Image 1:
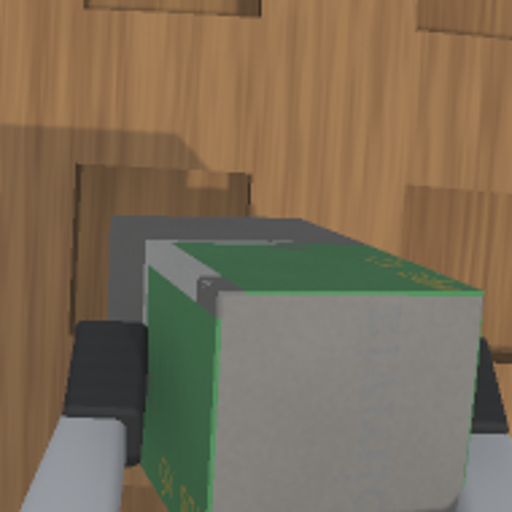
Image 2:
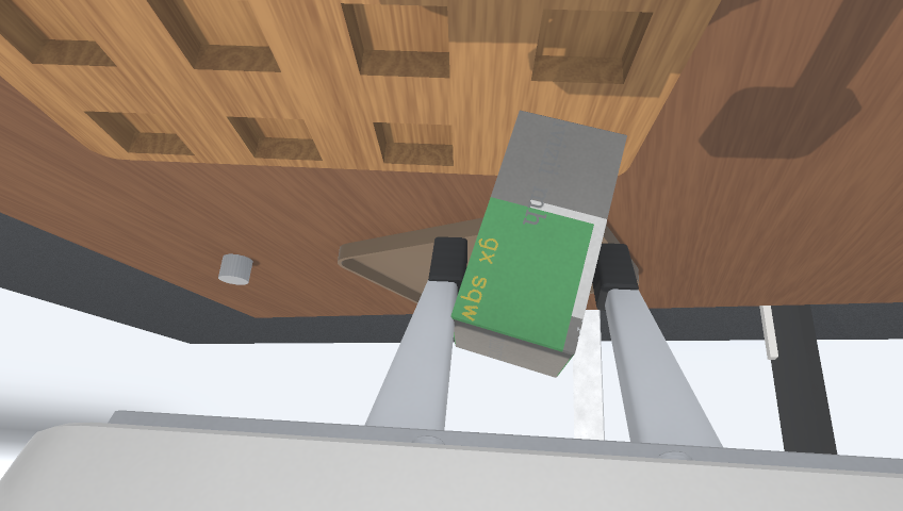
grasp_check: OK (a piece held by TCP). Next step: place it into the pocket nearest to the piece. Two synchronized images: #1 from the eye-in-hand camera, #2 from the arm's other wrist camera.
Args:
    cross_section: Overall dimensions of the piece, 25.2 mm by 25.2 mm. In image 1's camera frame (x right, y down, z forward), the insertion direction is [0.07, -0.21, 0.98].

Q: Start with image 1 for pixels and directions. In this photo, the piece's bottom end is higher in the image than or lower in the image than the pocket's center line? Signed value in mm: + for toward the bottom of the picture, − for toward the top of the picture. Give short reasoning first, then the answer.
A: Tip at (202, 312), pocket at (158, 255)
Gap along the axis ≈ 35.3 mm
Pushed straight in, it lands at (202, 275)
Its miss has a component of 19.2 px toward the bottom of the picture
Scale that way ≈ 6.2 px/mm
Offset = 19.2 / 6.2 = 3.1 mm
Answer: 3.1
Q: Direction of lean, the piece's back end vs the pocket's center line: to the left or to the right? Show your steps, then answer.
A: Tip at (202, 312)
50 mm back along its center line: (336, 421)
If it were straight, that would be at (202, 406)
The difference has a component of 135.6 px to the right
At about 11.0 px/mm, that's 135.6 / 11.0 = 12.3 mm
Its back end leans asin(12.3 / 50) = 14° that way, so its tip points to the left
Answer: right
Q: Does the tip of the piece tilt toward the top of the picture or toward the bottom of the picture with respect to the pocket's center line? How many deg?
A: up, 2 degrees
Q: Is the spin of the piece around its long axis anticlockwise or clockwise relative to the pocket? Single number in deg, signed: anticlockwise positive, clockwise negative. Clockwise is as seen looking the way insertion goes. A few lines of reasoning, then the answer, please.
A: Across its tip, its midline runs from (197, 405) to (206, 216)
Matched to the pocket, that would run from (195, 405) to (208, 216)
So it's rolled about 1° anticlockwise
Answer: 1
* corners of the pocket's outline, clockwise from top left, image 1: (75, 163), (251, 173), (240, 346), (68, 335)
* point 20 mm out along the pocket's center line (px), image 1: (154, 272)
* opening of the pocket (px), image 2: (586, 49)
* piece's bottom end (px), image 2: (564, 152)
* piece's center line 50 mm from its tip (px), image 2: (511, 337)
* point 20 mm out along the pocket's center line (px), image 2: (588, 109)
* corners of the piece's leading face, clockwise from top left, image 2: (519, 109), (627, 134), (603, 189), (513, 166)
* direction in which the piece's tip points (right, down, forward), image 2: [0.31, -0.88, 0.36]
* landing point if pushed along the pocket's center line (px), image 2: (562, 41)
